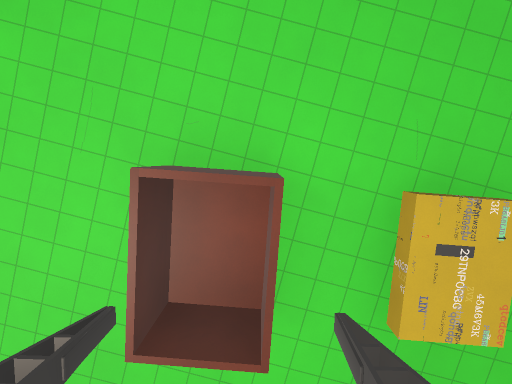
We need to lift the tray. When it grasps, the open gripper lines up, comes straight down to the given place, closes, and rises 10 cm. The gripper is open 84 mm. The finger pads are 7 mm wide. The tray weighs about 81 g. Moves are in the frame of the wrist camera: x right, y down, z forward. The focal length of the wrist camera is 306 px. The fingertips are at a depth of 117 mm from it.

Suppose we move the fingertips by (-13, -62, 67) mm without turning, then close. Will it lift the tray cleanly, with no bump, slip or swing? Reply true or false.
true
